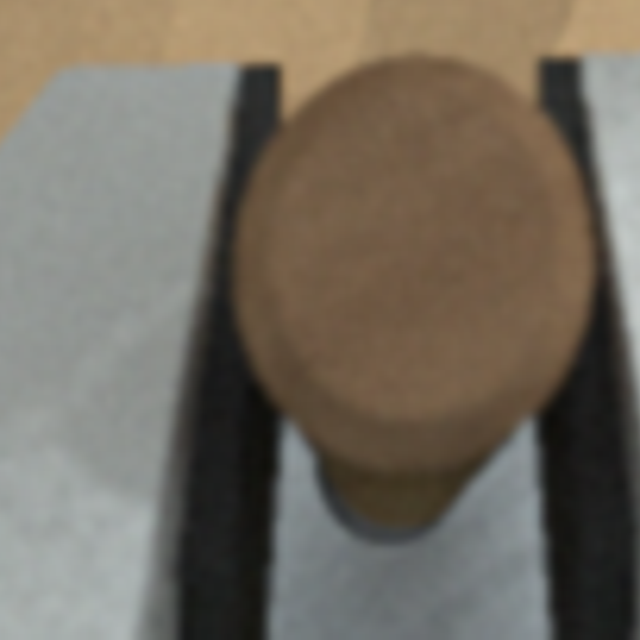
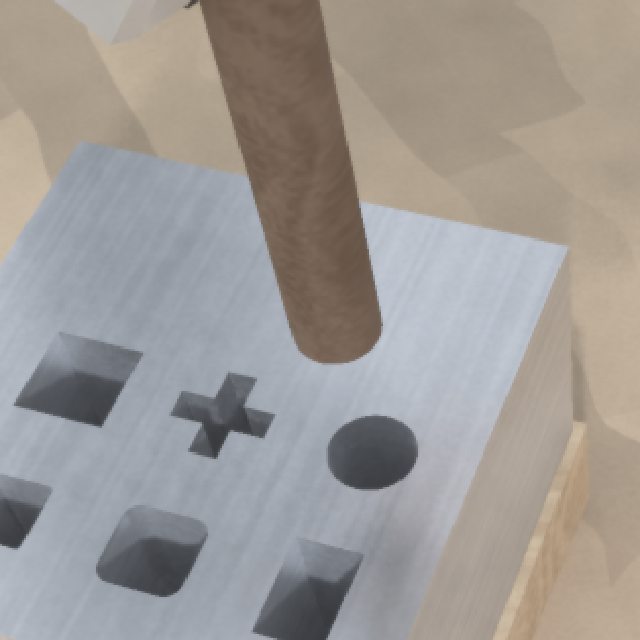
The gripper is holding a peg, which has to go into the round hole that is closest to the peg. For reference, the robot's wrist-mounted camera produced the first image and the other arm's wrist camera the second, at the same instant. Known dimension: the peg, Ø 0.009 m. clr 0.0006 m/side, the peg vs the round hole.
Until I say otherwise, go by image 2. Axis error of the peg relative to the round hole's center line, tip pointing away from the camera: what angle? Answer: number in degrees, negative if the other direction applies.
0
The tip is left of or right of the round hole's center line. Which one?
Left
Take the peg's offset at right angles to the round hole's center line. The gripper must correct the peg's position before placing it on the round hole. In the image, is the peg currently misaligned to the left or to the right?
To the left
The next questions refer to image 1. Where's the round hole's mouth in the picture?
[391, 446]
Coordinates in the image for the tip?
[402, 427]
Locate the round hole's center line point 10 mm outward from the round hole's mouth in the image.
[390, 437]
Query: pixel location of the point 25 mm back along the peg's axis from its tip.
[405, 392]
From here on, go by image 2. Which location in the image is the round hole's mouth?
[372, 452]
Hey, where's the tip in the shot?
[338, 334]
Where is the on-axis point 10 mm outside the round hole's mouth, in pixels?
[360, 397]
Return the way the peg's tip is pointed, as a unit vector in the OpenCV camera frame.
[0.05, 0.50, 0.87]
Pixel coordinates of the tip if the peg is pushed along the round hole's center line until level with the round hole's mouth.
[366, 455]
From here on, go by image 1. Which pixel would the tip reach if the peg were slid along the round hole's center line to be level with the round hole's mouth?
[403, 447]
